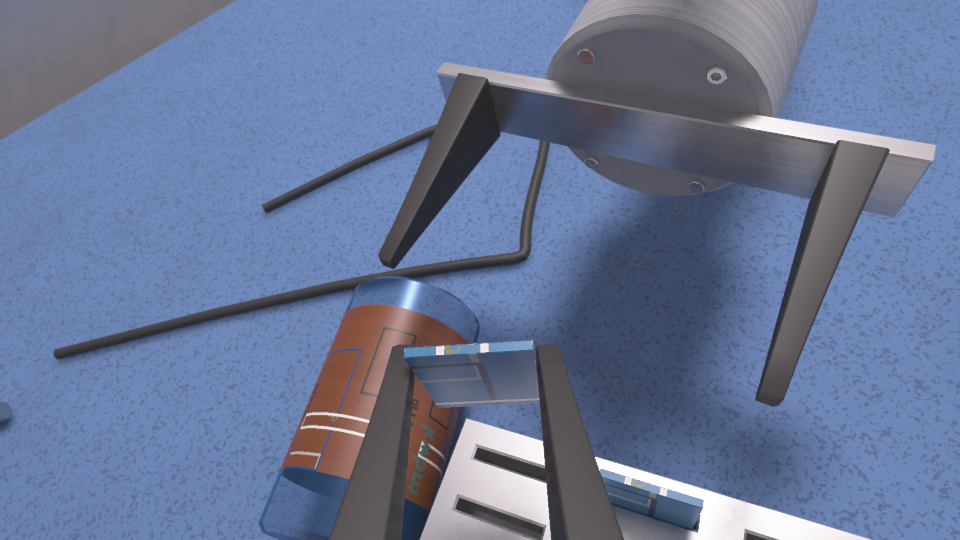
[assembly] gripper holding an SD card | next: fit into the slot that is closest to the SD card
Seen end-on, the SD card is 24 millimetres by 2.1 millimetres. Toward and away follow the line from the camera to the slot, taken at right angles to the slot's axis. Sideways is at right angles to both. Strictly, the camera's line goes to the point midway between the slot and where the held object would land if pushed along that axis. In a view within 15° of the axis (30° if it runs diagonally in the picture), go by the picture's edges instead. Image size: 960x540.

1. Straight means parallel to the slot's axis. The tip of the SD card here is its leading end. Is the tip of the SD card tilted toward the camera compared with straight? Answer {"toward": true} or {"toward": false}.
{"toward": false}
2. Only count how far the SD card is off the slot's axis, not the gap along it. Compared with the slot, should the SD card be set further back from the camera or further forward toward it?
Further forward
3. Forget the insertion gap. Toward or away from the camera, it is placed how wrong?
Too far away from the camera
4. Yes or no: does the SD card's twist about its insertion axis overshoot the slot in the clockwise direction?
No
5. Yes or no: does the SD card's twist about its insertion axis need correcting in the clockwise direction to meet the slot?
Yes
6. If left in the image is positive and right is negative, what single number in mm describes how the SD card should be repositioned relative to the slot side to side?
+1.1 mm
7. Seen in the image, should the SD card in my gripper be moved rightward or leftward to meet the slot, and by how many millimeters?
Leftward, 1.1 mm
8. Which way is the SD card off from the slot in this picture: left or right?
right
